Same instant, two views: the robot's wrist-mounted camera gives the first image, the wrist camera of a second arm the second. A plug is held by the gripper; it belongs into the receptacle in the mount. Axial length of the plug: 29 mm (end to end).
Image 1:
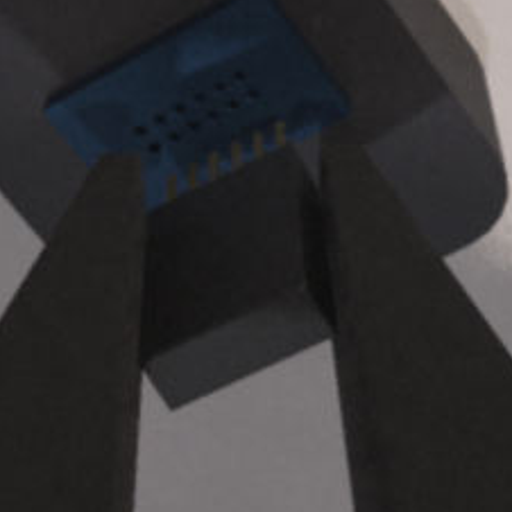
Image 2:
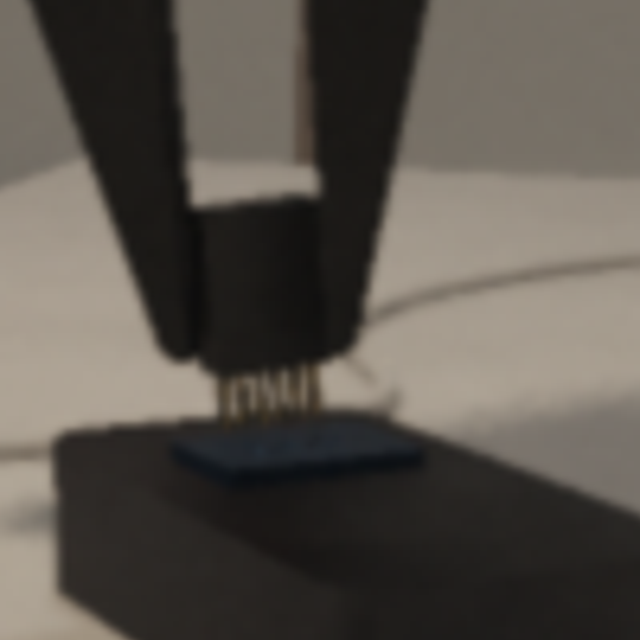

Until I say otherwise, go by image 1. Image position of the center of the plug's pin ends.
(231,160)
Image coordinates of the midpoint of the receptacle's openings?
(196,113)
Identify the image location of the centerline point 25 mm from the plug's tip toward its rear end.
(236,321)
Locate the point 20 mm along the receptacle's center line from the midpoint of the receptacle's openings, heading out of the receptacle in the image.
(177,240)
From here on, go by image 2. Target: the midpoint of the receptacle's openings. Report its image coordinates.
(296,444)
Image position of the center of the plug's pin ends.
(271,419)
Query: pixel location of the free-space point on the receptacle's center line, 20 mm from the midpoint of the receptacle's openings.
(299,289)
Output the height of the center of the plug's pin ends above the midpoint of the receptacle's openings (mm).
2.2 mm
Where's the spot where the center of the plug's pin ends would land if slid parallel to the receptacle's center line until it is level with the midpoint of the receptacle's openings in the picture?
(270,435)
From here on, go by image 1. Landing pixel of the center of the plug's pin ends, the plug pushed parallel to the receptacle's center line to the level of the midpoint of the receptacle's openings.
(232,147)
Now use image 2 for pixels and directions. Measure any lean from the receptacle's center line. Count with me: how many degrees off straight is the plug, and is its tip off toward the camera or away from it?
3 degrees, away from the camera.
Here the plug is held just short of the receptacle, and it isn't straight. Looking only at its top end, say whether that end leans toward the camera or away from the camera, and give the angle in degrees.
Toward the camera, 3°
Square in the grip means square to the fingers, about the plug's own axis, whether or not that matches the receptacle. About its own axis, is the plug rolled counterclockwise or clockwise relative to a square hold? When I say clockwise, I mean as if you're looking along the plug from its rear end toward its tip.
Counterclockwise
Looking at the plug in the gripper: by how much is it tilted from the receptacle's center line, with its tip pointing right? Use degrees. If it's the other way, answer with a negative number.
+5
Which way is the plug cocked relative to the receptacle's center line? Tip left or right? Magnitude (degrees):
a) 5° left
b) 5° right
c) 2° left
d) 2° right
b
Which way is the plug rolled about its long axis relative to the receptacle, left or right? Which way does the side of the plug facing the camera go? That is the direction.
Left
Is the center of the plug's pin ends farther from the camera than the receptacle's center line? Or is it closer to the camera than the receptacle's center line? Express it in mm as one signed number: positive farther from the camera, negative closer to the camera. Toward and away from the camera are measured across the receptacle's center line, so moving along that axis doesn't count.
+4.6
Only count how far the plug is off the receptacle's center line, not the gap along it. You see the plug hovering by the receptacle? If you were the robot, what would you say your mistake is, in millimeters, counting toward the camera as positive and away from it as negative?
-4.6 mm
